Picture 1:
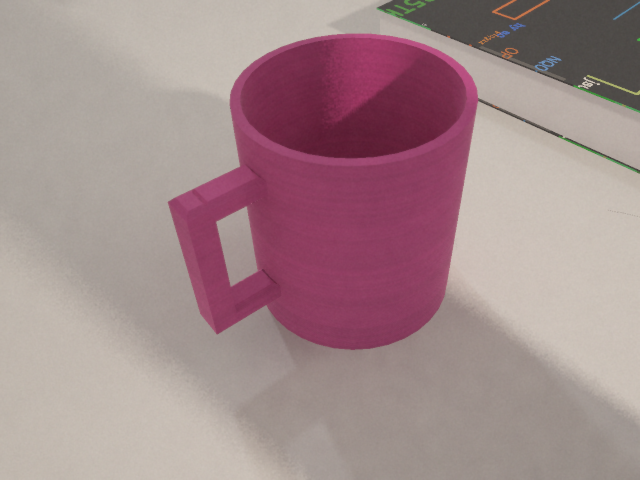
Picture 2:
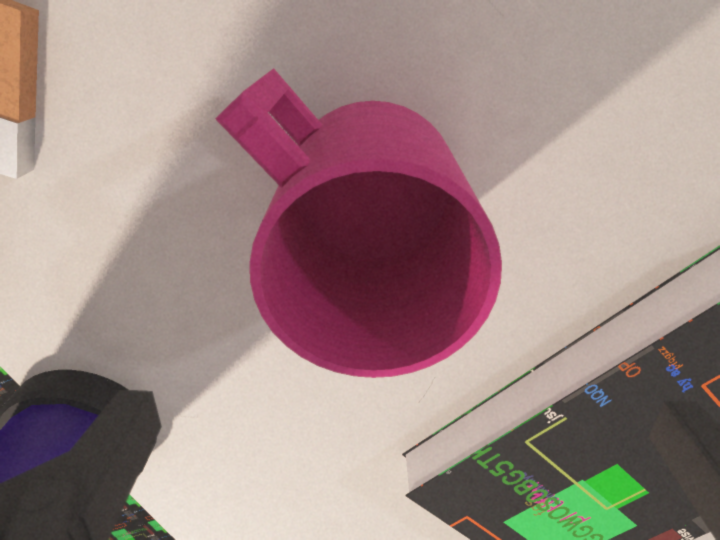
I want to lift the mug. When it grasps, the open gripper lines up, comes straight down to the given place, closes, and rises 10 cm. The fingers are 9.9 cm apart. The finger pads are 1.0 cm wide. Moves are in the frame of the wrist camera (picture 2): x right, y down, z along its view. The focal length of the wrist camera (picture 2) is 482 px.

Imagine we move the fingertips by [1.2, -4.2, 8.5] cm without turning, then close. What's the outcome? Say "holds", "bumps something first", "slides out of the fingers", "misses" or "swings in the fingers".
bumps something first
